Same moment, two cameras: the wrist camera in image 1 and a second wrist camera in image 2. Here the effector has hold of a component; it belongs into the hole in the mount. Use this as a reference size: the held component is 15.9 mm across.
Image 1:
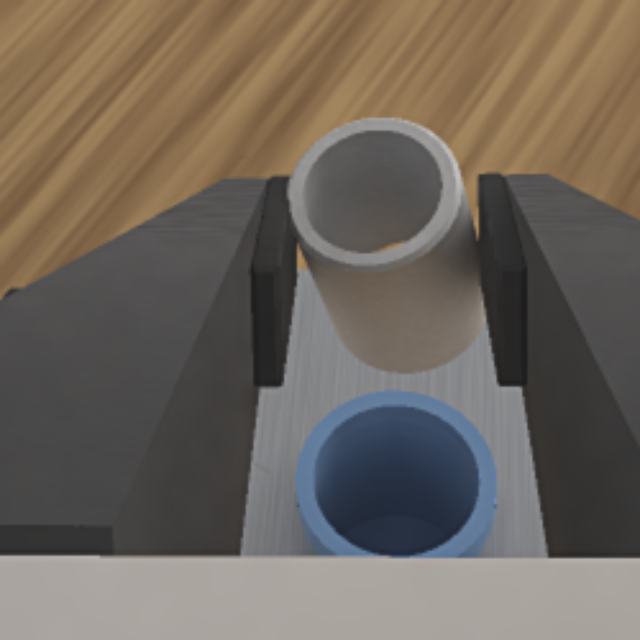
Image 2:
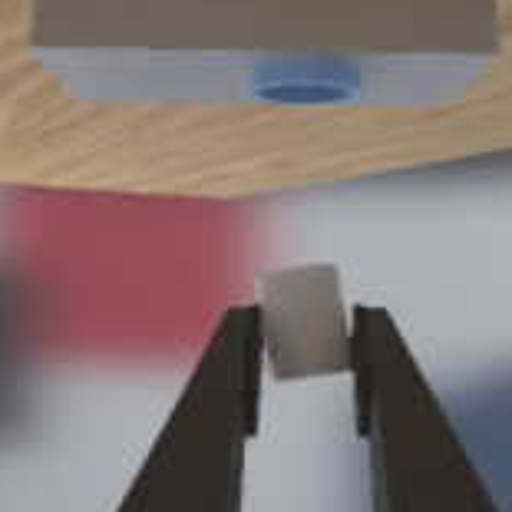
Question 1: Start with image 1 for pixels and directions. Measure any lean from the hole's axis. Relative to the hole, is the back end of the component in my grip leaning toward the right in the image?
No
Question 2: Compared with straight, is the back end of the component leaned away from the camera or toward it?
Toward the camera
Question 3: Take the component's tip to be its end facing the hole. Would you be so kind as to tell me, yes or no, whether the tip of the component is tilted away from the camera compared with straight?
Yes
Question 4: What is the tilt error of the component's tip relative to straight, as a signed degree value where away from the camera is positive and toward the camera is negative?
+7.0°
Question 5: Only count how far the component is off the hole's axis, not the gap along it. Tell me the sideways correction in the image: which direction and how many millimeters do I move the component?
Left, 1.6 mm
